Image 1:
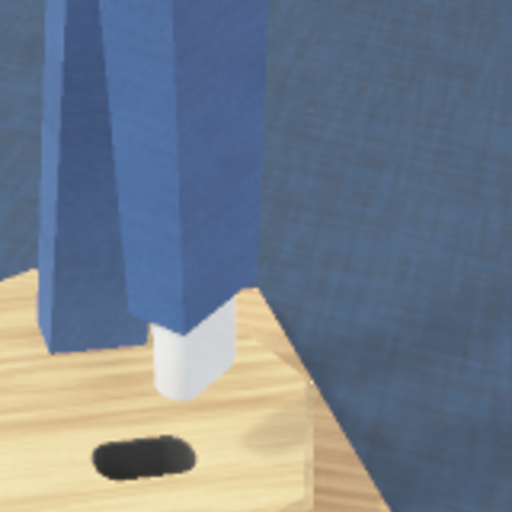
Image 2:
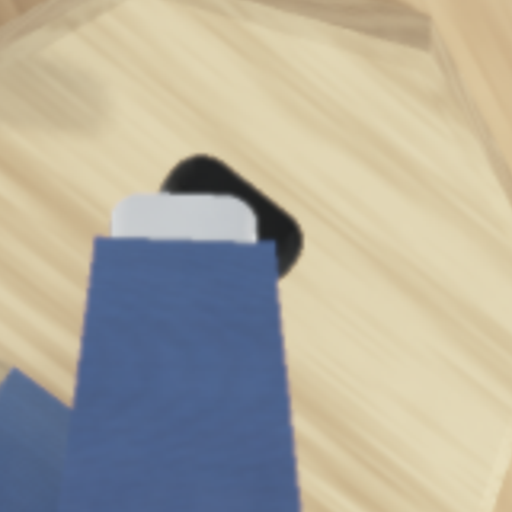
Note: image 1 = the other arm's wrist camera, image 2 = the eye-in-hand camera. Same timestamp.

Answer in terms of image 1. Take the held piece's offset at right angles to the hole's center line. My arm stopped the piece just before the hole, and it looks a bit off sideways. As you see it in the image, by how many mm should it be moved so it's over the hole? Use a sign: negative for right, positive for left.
+4.1 mm
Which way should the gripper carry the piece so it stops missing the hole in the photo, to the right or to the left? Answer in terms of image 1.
It should carry it to the left.
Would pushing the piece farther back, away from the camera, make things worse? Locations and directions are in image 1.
Yes
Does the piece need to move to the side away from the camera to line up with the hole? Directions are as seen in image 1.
No
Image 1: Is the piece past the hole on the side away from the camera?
Yes
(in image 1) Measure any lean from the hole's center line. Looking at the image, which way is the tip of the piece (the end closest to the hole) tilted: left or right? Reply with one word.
right
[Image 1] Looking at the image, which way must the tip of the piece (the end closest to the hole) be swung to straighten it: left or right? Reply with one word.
left
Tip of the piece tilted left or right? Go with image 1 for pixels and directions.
Right
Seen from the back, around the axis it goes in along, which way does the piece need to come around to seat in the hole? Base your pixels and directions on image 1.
Clockwise
